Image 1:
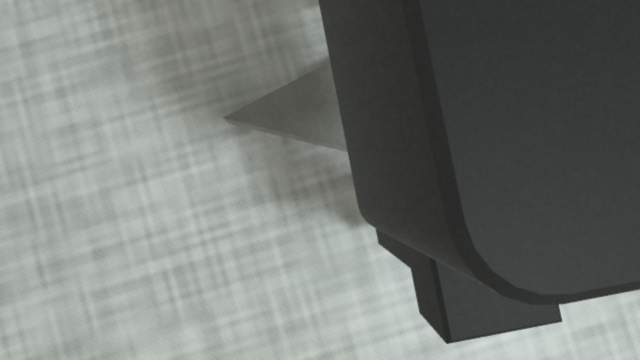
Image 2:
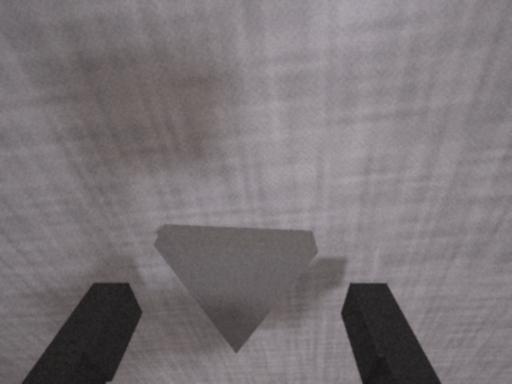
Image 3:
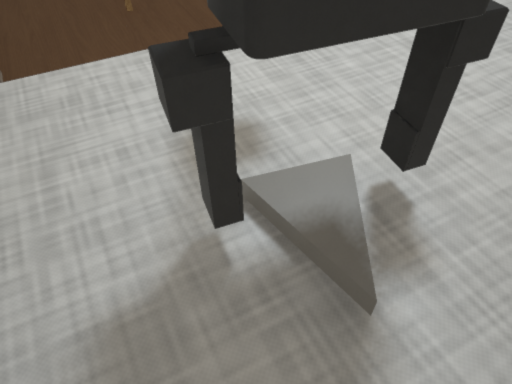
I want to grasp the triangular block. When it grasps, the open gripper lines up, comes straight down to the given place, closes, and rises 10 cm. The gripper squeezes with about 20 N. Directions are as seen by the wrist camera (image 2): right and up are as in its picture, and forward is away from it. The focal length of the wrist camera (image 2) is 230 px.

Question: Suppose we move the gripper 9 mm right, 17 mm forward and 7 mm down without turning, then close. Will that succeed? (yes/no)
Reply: yes

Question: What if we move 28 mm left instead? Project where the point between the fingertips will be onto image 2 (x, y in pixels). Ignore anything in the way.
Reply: (179, 297)

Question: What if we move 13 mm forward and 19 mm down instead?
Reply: (241, 321)

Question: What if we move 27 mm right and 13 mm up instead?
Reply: (296, 270)

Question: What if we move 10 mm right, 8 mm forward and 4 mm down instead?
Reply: (260, 298)
